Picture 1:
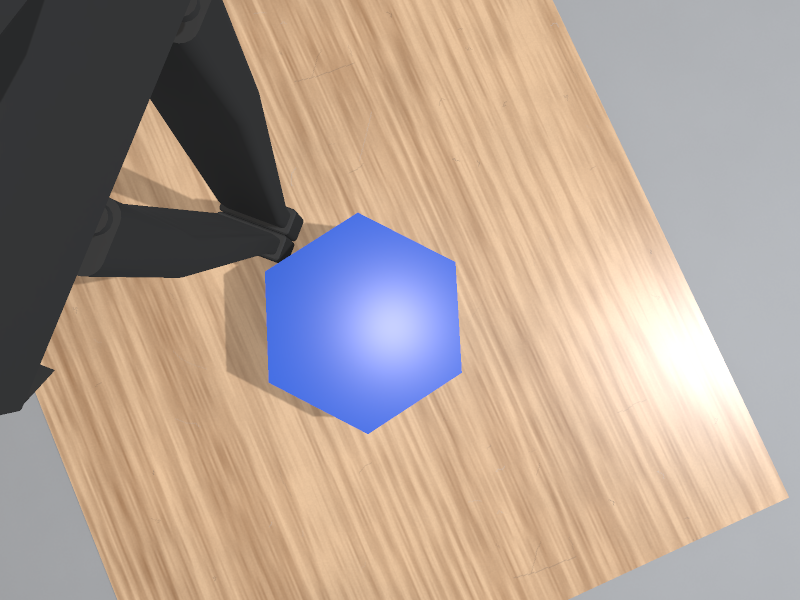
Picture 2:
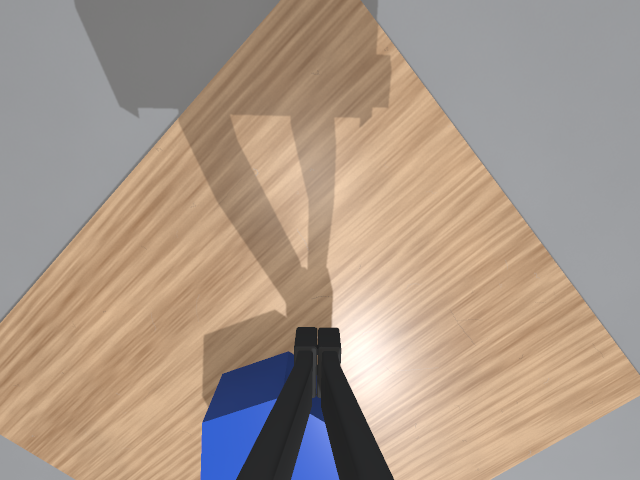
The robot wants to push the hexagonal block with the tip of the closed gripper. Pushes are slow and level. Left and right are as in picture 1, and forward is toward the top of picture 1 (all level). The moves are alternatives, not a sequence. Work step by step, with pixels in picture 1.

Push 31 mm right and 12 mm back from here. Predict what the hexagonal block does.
Center of mass: (365, 322)
Path: (263, 230) to (346, 261)
Looking along the push, its line passes 19 mm left of the center of mass.
Pushing on the left turns it clockwise.
Answer: It slides, and turns clockwise by about 15° (seen from above).

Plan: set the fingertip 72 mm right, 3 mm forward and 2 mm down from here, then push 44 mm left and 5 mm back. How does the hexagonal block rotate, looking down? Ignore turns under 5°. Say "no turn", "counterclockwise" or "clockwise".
Center of mass: (365, 322)
Path: (452, 225) to (337, 238)
Looking along the push, its line passes 33 mm right of the center of mass.
Pushing on the right turns it counterclockwise.
Answer: counterclockwise

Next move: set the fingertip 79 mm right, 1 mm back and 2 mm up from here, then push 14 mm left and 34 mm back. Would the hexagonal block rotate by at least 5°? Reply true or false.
Center of mass: (365, 322)
Path: (474, 232) to (436, 323)
Looking along the push, its line passes 24 mm left of the center of mass.
Pushing on the left turns it clockwise.
Answer: true

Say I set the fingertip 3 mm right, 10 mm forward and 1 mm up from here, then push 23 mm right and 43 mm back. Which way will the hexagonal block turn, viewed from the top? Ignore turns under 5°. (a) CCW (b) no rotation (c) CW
Center of mass: (365, 322)
Path: (272, 204) to (331, 318)
Looking along the push, its line passes 11 mm right of the center of mass.
Pushing on the right turns it counterclockwise.
Answer: a
